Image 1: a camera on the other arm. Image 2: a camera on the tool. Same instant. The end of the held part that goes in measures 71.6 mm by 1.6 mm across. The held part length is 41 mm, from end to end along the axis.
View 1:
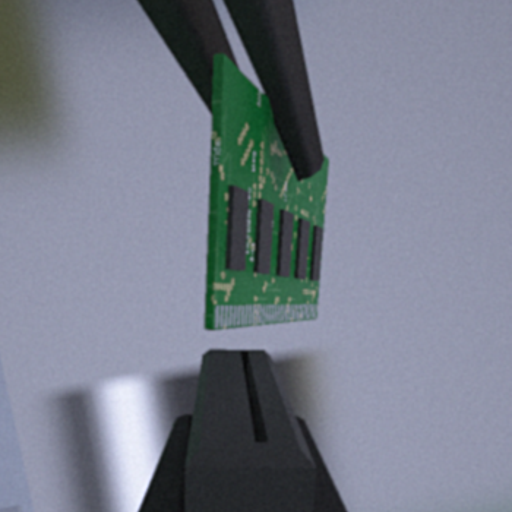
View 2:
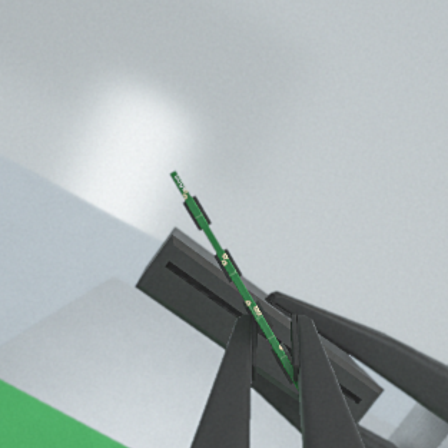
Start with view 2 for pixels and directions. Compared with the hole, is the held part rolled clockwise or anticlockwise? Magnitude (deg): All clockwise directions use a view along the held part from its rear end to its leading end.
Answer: 23 deg clockwise
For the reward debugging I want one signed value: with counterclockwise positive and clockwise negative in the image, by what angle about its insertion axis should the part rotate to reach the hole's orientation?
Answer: 23°
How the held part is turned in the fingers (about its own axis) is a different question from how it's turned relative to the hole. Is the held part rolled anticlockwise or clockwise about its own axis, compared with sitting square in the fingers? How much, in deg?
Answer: 32 deg anticlockwise
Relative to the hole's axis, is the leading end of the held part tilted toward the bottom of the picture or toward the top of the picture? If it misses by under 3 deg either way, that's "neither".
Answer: down
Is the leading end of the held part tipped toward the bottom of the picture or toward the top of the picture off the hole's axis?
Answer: down
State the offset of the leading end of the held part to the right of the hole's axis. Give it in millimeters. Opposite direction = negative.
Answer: -5.6
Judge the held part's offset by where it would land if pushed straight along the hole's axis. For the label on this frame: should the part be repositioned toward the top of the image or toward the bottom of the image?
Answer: Bottom
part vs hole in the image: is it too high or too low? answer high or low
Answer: high
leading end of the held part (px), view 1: (274, 323)
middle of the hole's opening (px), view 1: (250, 383)
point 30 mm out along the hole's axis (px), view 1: (254, 230)
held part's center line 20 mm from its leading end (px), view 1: (280, 227)
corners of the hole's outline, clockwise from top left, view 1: (240, 351), (248, 351), (268, 440), (254, 439)
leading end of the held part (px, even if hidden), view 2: (253, 306)
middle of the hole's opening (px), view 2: (267, 335)
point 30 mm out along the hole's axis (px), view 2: (284, 364)
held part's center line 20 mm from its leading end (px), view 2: (258, 315)
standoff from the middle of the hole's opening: 10.9 mm
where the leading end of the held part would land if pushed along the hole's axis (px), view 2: (248, 299)
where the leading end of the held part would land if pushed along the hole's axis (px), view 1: (272, 372)
